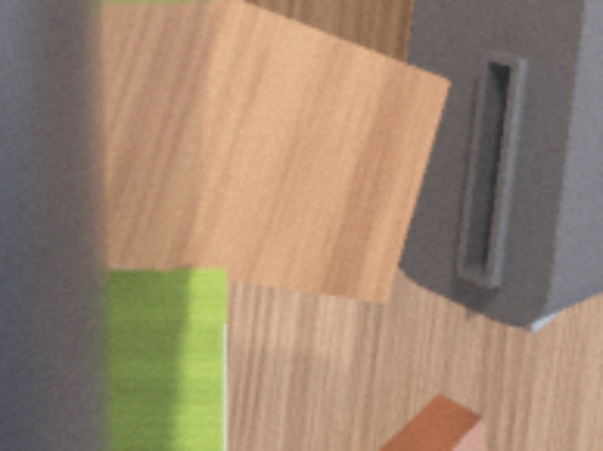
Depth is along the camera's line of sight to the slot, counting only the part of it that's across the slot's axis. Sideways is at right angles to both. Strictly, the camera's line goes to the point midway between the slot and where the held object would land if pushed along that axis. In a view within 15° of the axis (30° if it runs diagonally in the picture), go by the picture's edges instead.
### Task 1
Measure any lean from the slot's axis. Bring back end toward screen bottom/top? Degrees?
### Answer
Toward screen bottom, 15.7°
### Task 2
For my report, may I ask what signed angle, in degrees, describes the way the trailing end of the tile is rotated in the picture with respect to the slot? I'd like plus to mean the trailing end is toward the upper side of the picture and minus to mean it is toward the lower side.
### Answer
+15.7°
